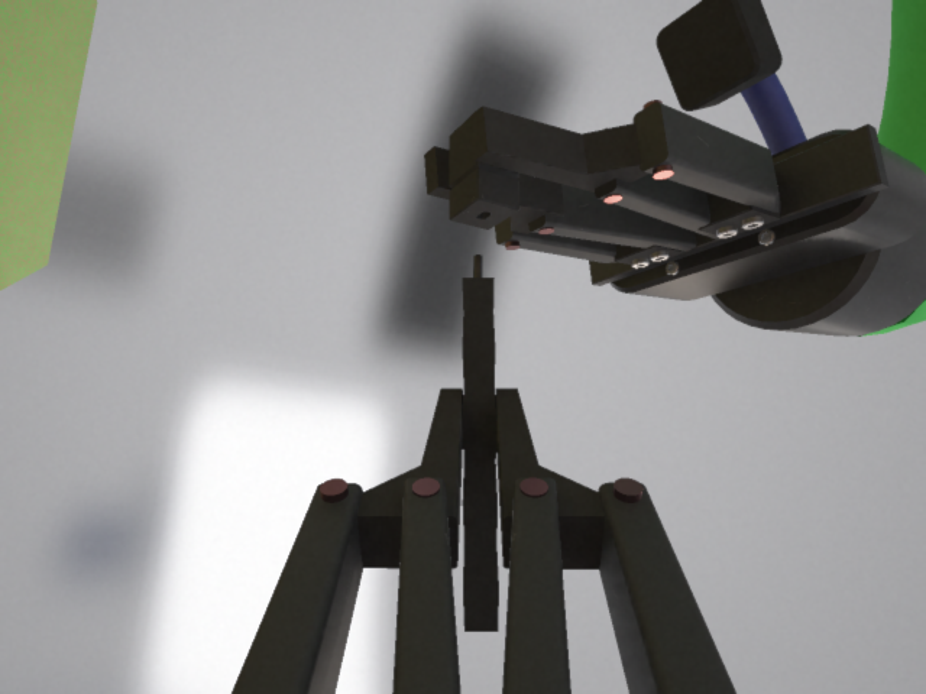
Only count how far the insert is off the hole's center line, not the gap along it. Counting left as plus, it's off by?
2 mm

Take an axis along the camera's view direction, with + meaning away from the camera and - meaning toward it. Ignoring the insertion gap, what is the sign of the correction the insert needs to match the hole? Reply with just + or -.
-

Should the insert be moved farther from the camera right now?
No

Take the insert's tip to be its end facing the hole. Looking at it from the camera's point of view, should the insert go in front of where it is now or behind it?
front

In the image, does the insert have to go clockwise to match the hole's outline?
Yes.
